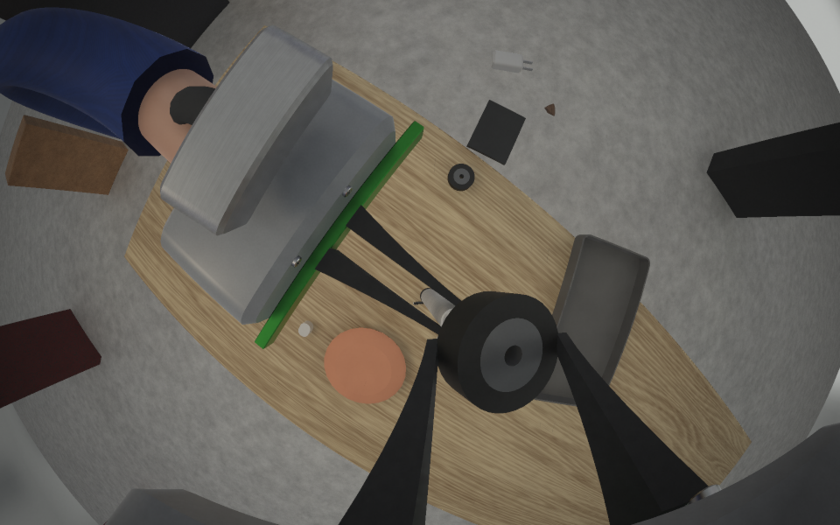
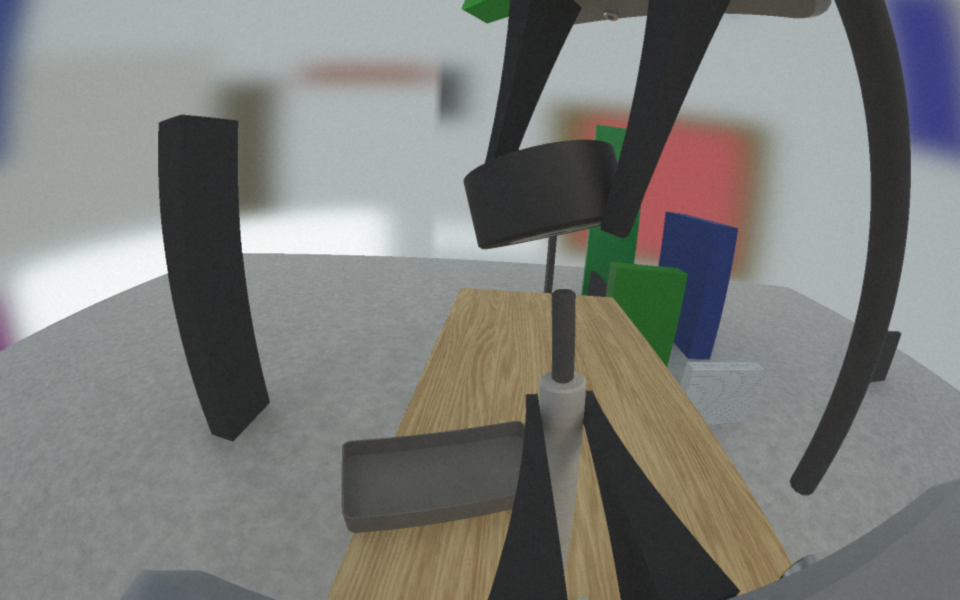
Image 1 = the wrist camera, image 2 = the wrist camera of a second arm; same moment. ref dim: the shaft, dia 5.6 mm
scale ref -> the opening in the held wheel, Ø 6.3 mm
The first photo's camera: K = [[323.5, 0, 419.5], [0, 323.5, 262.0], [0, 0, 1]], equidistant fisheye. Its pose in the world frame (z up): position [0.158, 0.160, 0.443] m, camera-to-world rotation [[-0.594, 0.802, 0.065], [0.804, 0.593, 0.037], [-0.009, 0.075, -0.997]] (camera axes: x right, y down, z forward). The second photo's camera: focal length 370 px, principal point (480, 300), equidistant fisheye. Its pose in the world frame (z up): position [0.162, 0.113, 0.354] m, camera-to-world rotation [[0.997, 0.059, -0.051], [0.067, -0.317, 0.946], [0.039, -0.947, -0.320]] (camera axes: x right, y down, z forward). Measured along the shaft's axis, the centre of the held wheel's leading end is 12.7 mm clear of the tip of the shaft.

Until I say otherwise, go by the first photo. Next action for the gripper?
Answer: Tilt the held wheel's tail end 14° left and 2° down in the image, pivoting on its leading end. Move the held wheel 4 mm left and 1 mm up in the image. Then push it straight on.
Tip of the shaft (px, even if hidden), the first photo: (466, 333)
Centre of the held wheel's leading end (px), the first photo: (485, 344)
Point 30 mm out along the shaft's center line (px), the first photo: (491, 357)
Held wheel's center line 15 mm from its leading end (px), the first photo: (511, 355)
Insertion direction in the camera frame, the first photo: [-0.09, -0.01, 1.00]
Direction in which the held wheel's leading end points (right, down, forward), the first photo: [-0.32, 0.03, 0.95]
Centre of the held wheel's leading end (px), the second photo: (555, 233)
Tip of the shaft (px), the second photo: (563, 291)
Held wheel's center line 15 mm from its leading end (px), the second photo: (539, 171)
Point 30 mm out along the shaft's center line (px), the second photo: (558, 156)
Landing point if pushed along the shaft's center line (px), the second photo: (556, 287)
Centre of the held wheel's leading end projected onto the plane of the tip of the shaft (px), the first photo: (475, 336)
